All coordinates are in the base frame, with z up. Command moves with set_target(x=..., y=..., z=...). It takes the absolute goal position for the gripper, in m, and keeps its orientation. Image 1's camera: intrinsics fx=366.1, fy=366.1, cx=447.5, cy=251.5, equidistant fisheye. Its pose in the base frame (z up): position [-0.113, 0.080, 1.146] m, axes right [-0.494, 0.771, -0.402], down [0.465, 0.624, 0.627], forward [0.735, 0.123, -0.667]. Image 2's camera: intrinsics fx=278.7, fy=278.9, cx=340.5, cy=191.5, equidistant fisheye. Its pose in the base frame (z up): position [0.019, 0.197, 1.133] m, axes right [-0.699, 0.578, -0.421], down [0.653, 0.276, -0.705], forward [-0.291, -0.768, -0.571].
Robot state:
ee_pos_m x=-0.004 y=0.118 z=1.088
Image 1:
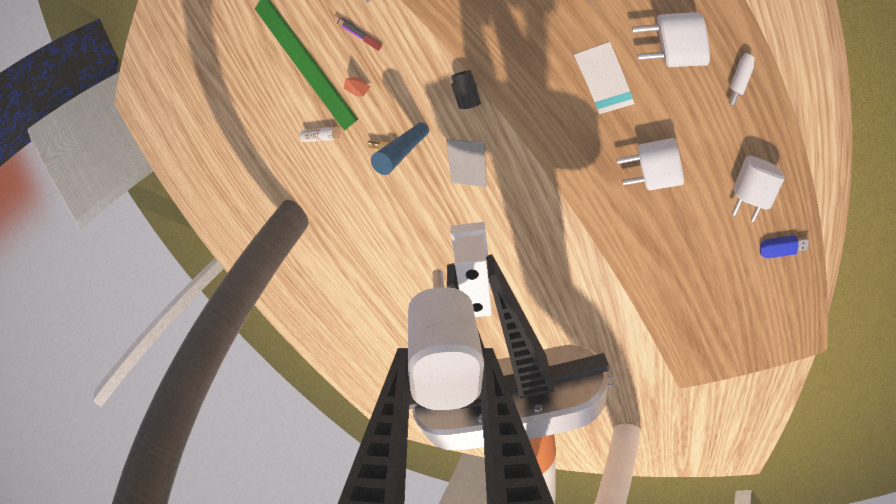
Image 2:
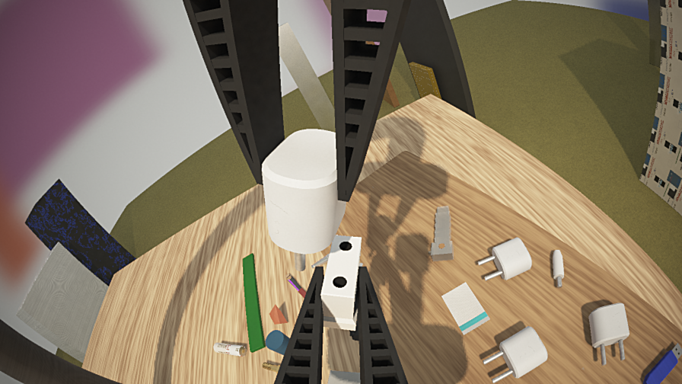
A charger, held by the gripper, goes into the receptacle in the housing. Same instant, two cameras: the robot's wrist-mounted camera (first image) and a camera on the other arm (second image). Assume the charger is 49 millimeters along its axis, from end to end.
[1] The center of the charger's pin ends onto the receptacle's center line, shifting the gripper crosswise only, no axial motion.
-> set_target(x=-0.011, y=0.131, z=1.082)

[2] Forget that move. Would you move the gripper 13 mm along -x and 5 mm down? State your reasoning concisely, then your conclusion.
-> Now at x=-0.004 y=0.118 z=1.088
Move by x=-0.013 y=0.000 z=-0.005
x: -0.004 - 0.013 = -0.017
y: 0.118 + 0.000 = 0.118
z: 1.088 - 0.005 = 1.083
Answer: set_target(x=-0.017, y=0.118, z=1.083)
